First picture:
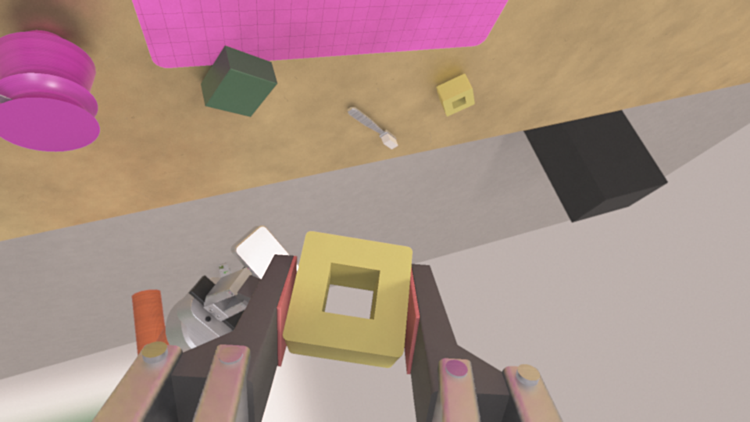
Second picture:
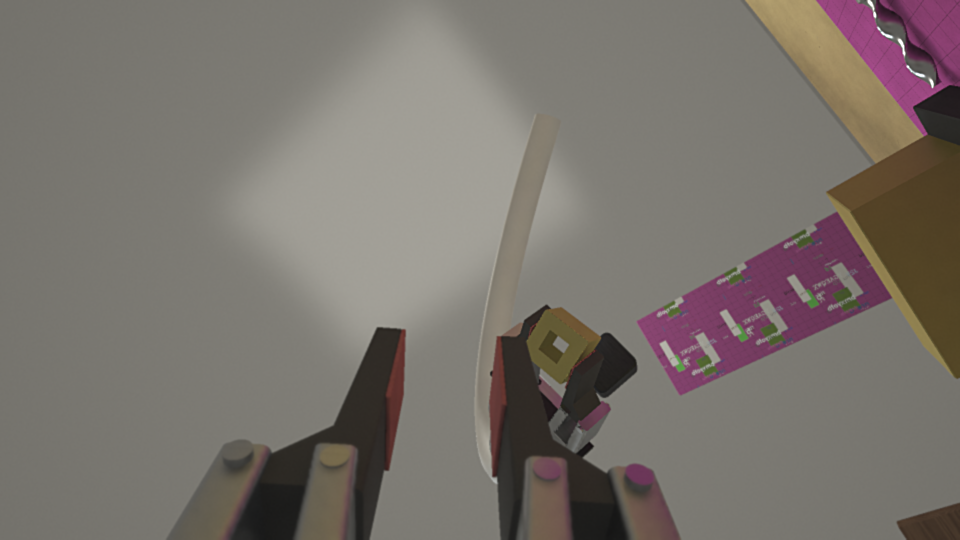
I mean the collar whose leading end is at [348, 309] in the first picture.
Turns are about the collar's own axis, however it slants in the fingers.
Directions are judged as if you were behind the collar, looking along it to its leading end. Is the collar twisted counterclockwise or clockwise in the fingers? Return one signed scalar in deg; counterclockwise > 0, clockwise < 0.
-5
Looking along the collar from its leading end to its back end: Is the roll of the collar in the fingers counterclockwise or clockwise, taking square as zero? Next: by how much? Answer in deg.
counterclockwise, 5°
